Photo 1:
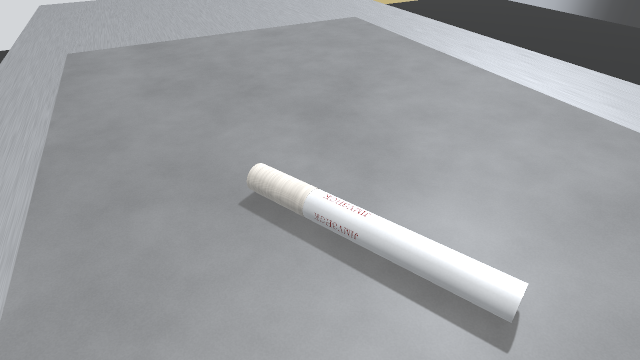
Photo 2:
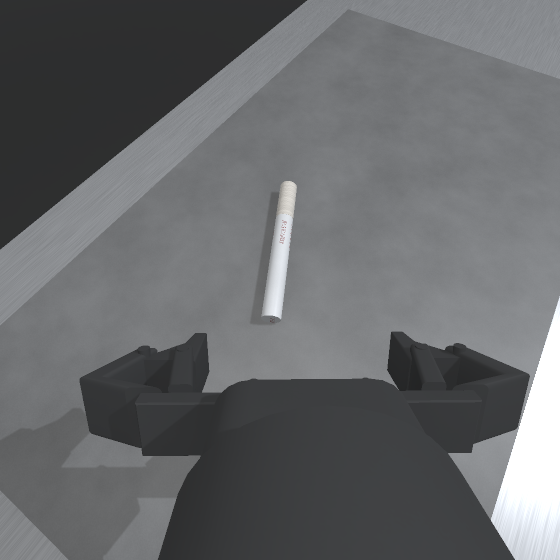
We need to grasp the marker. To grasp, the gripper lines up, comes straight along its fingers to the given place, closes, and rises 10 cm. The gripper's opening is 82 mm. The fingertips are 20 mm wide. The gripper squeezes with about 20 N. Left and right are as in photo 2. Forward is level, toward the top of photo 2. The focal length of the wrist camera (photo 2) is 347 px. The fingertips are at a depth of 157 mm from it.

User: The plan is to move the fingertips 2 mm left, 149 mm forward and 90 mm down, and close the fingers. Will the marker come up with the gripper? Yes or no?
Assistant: No

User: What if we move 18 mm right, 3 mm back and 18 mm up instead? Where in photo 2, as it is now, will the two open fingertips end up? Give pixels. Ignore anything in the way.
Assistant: (243, 348) and (447, 346)

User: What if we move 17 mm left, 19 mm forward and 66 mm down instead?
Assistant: (203, 352) and (329, 351)

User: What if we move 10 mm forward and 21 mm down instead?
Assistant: (217, 346) and (374, 345)

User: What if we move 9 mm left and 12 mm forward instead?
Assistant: (191, 327) and (366, 326)

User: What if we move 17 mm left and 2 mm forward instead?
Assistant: (170, 349) and (350, 347)

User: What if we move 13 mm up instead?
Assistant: (202, 343) and (397, 342)

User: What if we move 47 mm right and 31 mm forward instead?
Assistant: (308, 291) and (474, 291)

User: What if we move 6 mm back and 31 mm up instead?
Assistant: (191, 345) and (415, 343)
